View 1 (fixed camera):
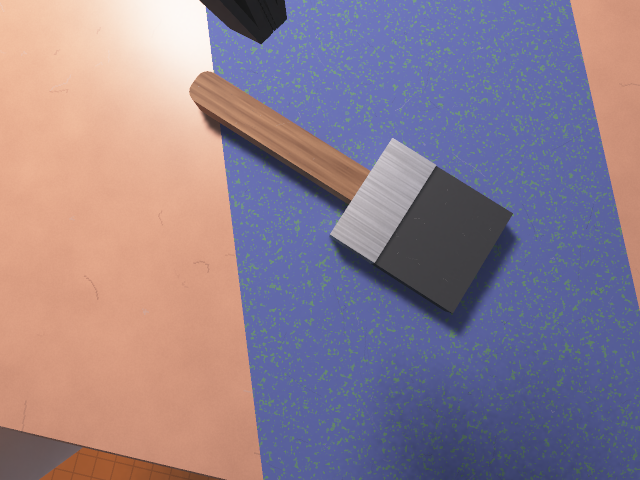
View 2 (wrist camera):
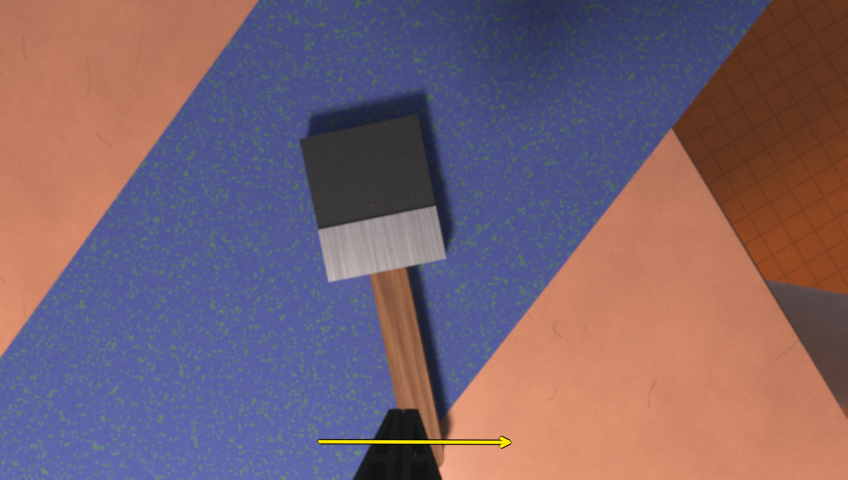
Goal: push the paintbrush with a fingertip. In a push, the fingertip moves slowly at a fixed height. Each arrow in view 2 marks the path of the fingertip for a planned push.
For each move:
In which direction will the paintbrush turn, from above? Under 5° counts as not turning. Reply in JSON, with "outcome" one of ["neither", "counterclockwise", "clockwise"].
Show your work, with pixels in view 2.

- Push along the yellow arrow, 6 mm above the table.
Center of mass: [386, 258]
Path: [319, 441] to [509, 442]
Looking along the push, its line passes 93 mm right of the center of mass.
Pushing on the right turns it counterclockwise.
Answer: {"outcome": "counterclockwise"}
